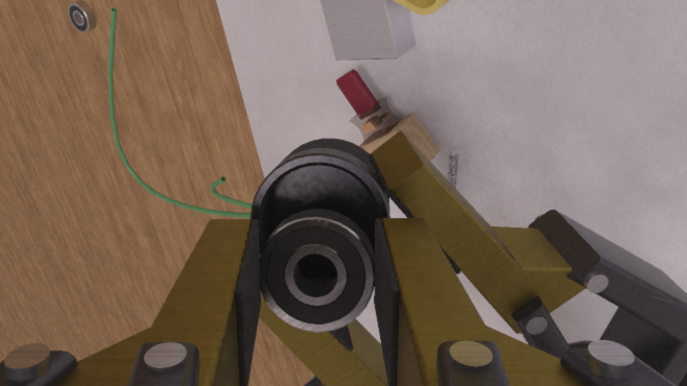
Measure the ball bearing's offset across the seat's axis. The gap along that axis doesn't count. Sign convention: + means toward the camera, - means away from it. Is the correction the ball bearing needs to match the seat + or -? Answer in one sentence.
The correction is +.
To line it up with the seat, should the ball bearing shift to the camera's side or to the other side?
the camera's side
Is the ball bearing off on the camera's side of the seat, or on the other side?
the other side
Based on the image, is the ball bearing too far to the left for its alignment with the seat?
No
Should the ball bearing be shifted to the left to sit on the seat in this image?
Yes
